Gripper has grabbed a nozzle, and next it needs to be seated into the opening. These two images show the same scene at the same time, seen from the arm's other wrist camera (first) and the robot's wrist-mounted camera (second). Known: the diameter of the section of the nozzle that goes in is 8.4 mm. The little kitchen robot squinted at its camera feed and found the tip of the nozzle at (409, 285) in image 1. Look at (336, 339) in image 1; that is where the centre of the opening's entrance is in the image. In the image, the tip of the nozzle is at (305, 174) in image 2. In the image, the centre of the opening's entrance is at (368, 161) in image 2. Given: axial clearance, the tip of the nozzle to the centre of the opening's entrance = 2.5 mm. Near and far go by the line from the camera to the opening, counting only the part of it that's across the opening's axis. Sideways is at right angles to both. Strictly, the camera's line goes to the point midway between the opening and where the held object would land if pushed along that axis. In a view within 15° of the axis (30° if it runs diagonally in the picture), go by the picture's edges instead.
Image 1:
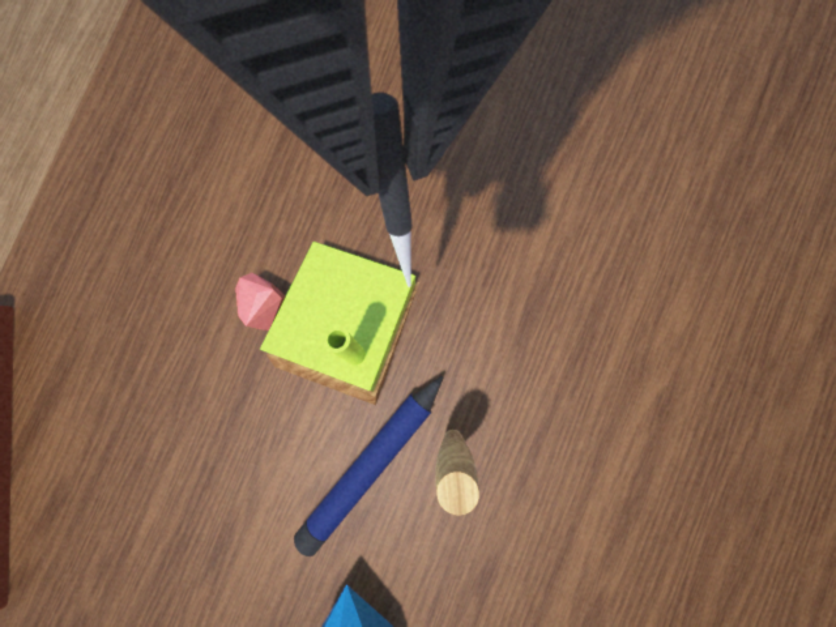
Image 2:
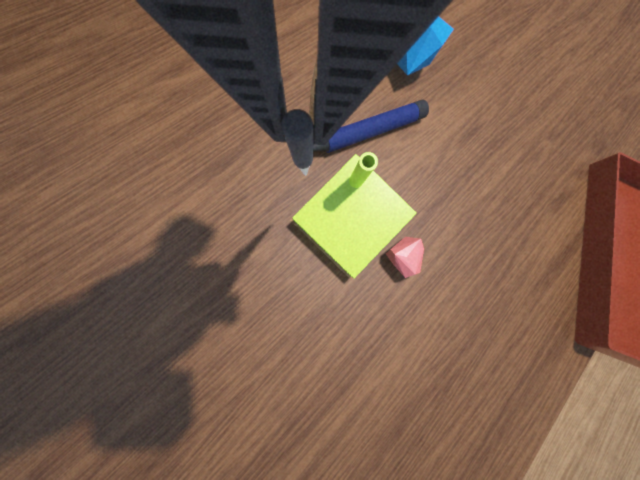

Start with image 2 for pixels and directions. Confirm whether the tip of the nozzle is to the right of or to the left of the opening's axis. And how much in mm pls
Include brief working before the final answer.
Leading end at (305, 174), opening at (368, 161)
Gap along the axis ≈ 2.5 mm
Pushed straight in, it lands at (305, 175)
Its miss has a component of 55.8 px left
Scale that way ≈ 1.49 px/mm
Offset = 55.8 / 1.49 = 37.4 mm
Answer: 37.4 mm left
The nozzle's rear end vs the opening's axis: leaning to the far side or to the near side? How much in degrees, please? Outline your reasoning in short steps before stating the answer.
Leading end at (305, 174)
50 mm back along its center line: (302, 156)
If it were straight, that would be at (303, 142)
The difference has a component of 13.7 px to the near side
At about 2.11 px/mm, that's 13.7 / 2.11 = 6.5 mm
Its rear end leans asin(6.5 / 50) = 7° that way, so its leading end points to the far side
Answer: 7° to the near side
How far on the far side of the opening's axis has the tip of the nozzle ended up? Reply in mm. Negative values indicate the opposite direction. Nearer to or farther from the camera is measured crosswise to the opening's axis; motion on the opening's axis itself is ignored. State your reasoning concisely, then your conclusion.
Image 2: leading end at (305, 174), opening at (368, 161)
Image 1: leading end at (409, 285), opening at (336, 339)
Let g be the gap along the axis, d the offset away from image 2's camera, and s the offset to the right in image 2
s ≈ -37.6 mm
In image 2 it looks -27.8 mm out along the axis: 0.39 g + 0.89 d + 0.24 s = -27.8
In image 1 it looks -9.0 mm out along the axis: 0.31 g - 0.68 d + 0.66 s = -9.0
Solving: g = 2.4 mm, d = -22.2 mm
Answer: -22.2
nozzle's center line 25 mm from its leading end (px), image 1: (404, 257)
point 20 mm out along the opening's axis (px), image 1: (325, 330)
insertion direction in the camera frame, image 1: [0.01, 0.27, 0.96]
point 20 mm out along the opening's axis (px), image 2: (375, 149)
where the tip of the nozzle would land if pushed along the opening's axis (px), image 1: (409, 286)
